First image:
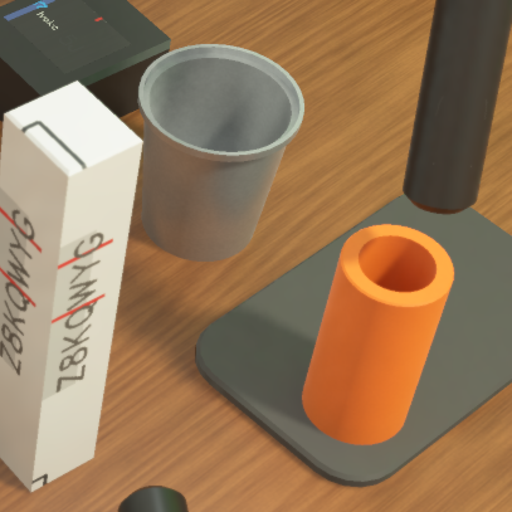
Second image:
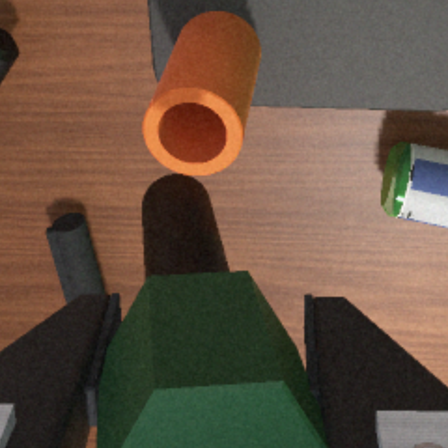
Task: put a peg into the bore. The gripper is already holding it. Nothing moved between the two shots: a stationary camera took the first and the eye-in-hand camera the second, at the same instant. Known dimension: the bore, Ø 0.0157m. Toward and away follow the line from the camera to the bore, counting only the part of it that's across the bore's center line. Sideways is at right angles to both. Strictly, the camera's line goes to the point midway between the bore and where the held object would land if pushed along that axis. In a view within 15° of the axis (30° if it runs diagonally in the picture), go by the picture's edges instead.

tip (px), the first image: [437, 203]
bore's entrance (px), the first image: [397, 263]
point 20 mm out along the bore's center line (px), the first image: [419, 192]
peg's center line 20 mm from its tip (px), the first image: [456, 105]
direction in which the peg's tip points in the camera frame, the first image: [-0.05, 0.88, 0.47]
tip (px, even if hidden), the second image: [175, 203]
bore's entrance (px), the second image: [192, 133]
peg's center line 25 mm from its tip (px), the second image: [183, 250]
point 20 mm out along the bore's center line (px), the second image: [176, 182]
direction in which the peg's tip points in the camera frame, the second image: [-0.09, -0.17, 0.98]
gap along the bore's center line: 20.8 mm
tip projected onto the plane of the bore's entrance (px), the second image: [192, 151]
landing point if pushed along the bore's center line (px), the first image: [414, 277]
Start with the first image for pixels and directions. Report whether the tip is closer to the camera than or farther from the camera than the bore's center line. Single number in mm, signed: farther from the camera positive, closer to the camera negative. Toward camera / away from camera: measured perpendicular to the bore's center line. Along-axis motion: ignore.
-2.4
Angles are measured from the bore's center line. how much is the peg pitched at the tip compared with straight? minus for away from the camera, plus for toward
+19°
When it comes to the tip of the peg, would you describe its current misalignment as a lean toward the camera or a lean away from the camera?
Toward
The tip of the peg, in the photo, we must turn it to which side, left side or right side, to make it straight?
left
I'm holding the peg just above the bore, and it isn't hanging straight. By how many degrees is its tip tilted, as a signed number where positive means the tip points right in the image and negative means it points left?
6°
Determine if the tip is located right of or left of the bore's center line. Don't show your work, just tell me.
right
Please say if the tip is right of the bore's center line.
yes
